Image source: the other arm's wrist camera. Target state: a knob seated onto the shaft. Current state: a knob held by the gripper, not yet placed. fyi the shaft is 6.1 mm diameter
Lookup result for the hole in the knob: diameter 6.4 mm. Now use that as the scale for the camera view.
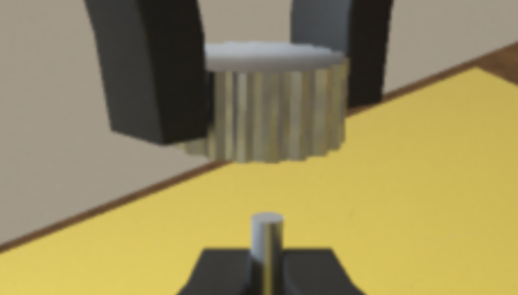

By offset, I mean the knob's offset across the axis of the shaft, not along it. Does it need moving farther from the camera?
No.
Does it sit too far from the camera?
Yes.
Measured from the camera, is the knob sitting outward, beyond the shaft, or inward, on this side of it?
Outward
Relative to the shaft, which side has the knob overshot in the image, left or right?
Left
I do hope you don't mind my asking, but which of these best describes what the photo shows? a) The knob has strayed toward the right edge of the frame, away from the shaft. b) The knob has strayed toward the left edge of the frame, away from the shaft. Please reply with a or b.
b
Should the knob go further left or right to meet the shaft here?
right
